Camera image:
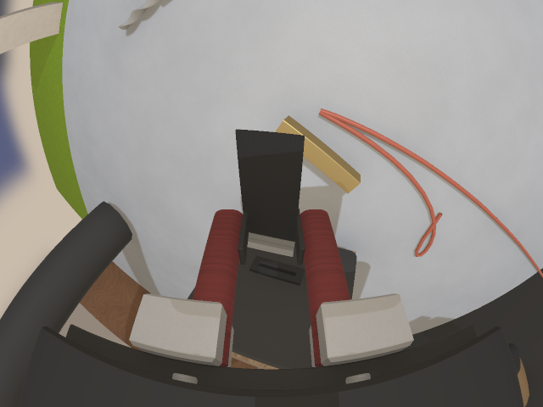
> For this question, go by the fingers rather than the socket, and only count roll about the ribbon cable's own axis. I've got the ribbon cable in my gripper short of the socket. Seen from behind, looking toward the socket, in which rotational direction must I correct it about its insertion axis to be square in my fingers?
Counter-clockwise

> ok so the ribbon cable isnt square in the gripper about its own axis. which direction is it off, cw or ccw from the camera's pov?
cw

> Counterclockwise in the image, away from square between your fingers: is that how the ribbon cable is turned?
No

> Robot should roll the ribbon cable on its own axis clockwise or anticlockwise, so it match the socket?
clockwise

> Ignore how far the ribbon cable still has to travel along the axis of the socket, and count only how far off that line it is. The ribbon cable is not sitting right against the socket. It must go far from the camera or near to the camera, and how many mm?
Far from the camera, by 10.2 mm.

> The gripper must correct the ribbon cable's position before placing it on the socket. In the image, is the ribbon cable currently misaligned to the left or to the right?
To the left

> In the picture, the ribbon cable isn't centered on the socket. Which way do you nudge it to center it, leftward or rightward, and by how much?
Rightward, 4.0 mm

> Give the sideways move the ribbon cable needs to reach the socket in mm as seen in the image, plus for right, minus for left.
+4.0 mm
